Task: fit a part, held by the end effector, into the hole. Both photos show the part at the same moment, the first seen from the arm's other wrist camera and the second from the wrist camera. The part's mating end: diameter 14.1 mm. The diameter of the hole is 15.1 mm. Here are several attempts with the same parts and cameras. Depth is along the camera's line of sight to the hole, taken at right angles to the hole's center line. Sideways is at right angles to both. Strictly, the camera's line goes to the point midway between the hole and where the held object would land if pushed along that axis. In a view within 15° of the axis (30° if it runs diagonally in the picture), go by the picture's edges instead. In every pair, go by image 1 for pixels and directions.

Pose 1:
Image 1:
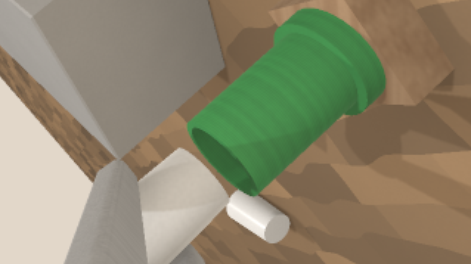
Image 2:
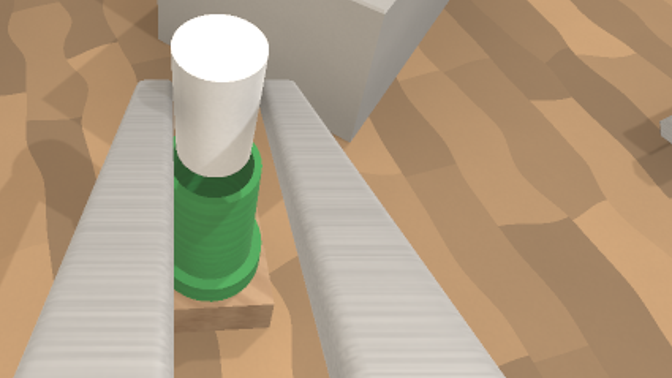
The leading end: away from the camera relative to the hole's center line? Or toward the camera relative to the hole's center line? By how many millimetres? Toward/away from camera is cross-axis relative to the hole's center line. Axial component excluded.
0 mm
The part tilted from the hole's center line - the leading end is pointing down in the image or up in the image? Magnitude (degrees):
0°
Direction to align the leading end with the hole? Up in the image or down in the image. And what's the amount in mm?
0 mm
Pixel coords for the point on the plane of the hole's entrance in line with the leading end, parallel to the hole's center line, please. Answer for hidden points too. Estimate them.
(221, 159)
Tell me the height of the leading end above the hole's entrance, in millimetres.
4 mm

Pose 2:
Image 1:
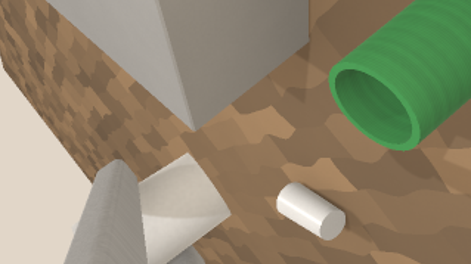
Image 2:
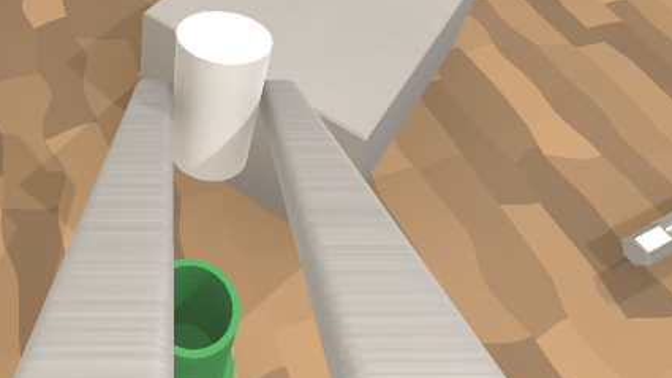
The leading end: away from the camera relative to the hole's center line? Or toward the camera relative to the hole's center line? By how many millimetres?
Away, 12 mm
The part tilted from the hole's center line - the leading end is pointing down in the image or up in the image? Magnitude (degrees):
Down, 5°
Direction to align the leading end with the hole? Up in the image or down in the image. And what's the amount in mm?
Down, 7 mm
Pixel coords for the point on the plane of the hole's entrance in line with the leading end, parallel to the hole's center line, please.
(315, 96)
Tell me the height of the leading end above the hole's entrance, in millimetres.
26 mm
